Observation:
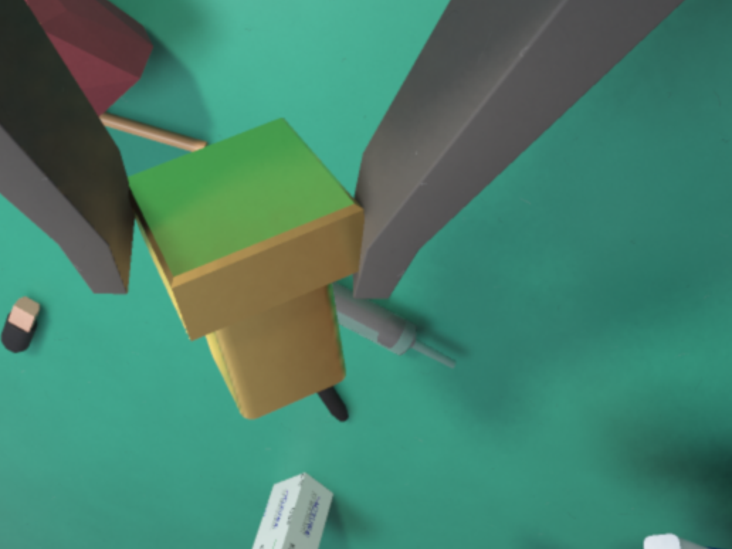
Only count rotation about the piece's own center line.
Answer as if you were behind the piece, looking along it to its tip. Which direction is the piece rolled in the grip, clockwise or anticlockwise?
anticlockwise
